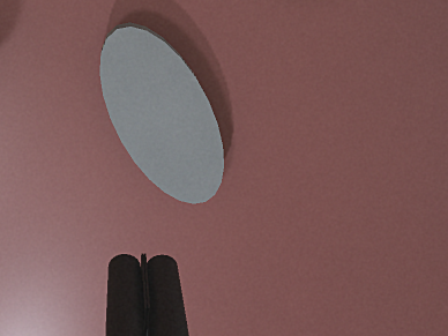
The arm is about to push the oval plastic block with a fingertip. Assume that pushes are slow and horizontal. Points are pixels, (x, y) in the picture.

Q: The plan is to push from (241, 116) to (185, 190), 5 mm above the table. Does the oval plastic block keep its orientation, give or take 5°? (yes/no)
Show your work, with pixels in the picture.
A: In the picture, it goes mostly down.
The center of mass is at (163, 117).
The push's line passes right of the center of mass.
Pushing down, right of the center of mass, turns it clockwise.
Answer: no
